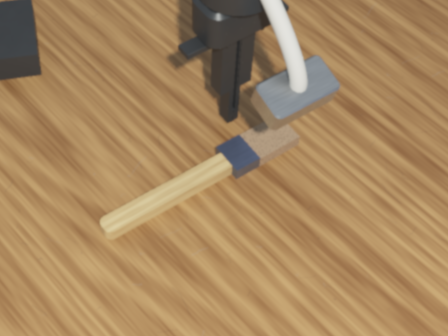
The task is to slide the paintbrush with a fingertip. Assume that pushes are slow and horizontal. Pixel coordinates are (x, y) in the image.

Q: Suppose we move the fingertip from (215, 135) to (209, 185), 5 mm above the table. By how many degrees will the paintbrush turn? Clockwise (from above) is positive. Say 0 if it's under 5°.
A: 0
